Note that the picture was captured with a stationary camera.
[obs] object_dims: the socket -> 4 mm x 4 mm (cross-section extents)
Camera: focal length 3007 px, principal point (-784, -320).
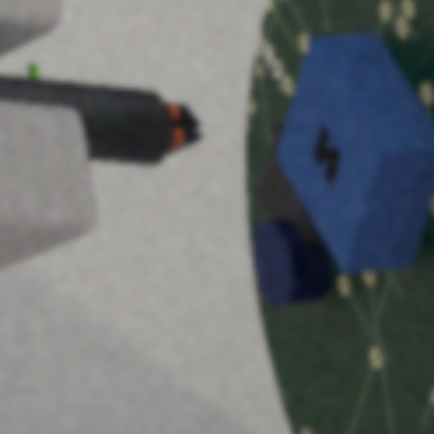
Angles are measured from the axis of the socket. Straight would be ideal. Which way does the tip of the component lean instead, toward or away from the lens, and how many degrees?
Away from the lens, 19°
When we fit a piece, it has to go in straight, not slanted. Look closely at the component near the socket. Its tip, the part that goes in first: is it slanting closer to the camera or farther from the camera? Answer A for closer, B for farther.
B
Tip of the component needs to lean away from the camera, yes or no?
No
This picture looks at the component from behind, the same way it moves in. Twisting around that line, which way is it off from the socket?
Clockwise.
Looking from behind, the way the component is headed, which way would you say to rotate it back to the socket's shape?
Counterclockwise.
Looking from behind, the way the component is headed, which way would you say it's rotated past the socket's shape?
Clockwise.
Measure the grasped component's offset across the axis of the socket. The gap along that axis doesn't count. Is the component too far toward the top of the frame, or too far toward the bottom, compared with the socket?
Too far toward the top
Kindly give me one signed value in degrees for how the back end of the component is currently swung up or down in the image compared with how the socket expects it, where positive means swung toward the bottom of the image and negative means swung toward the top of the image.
-8°
